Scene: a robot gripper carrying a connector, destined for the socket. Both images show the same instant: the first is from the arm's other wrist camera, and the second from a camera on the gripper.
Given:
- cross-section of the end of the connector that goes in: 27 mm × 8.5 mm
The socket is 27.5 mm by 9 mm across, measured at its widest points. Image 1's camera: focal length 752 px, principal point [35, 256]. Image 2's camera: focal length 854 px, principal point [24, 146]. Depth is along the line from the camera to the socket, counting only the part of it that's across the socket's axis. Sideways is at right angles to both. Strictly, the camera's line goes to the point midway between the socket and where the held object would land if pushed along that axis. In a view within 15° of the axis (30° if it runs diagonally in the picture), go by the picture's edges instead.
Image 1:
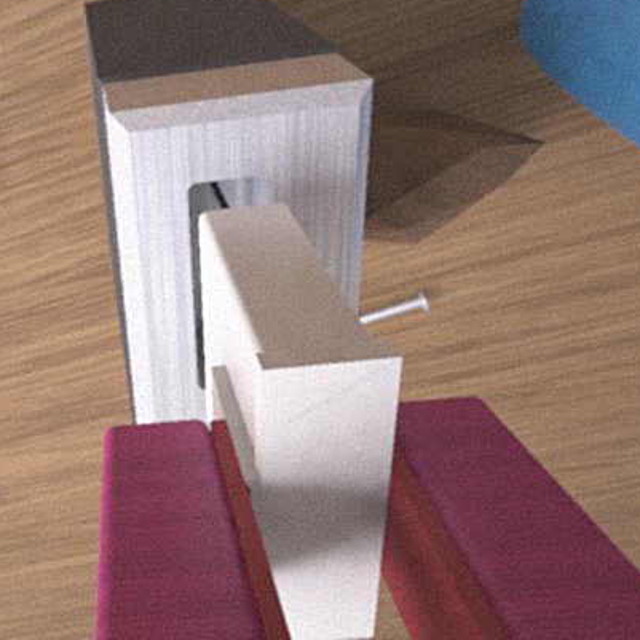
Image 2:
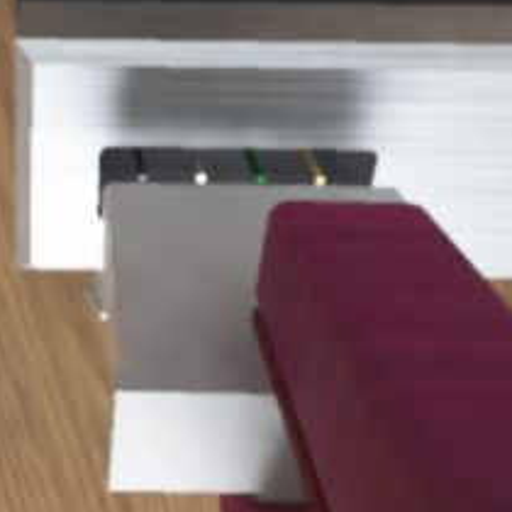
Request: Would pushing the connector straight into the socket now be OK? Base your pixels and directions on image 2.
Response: Yes. It's lined up and straight, so guide it straight in.
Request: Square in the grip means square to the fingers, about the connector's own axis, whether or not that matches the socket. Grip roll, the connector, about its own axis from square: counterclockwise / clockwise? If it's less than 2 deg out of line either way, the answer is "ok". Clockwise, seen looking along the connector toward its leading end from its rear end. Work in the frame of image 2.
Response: ok
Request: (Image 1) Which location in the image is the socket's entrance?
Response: [232, 290]
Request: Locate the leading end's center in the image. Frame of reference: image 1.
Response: [244, 321]
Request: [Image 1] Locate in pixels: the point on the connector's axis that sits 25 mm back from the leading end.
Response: [315, 498]
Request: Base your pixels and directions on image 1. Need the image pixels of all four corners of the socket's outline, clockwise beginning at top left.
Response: [186, 184], [272, 173], [272, 383], [197, 390]
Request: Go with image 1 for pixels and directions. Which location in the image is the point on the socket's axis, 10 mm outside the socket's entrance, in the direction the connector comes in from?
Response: [252, 340]
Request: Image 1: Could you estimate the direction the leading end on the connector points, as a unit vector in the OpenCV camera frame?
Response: [0.03, -0.47, 0.88]
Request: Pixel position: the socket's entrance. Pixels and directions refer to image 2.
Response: [233, 187]
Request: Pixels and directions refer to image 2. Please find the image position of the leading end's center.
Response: [246, 222]
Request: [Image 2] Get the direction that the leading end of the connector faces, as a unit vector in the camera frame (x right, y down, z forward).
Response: [0.03, -0.47, 0.88]
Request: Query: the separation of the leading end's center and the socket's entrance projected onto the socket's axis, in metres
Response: 0.006 m
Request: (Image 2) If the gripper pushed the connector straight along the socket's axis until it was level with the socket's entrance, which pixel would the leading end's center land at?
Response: [234, 187]
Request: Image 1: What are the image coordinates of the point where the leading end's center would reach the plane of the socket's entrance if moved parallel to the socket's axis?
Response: [232, 291]
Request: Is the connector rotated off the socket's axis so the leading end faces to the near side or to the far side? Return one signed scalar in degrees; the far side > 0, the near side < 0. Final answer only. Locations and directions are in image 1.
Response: -0.4
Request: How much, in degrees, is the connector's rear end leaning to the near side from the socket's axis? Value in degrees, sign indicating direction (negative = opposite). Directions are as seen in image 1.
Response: -0.4
